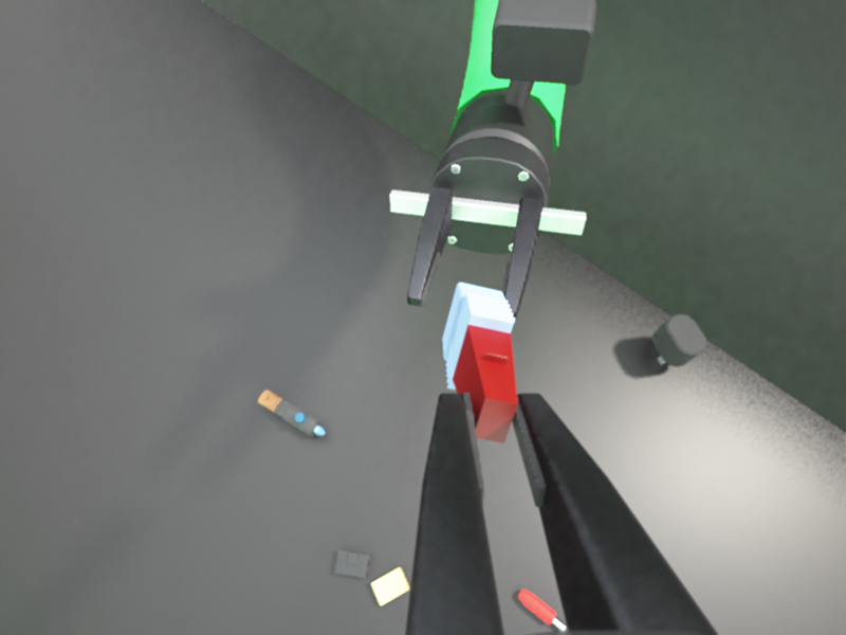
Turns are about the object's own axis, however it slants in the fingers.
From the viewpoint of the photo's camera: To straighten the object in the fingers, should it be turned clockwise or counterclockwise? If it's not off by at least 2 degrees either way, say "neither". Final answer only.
counterclockwise
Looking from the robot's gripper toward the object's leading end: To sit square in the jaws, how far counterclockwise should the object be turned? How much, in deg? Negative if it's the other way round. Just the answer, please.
13
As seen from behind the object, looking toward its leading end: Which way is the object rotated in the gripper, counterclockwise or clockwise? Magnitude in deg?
clockwise, 13 degrees
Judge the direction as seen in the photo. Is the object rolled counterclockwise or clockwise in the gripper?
clockwise
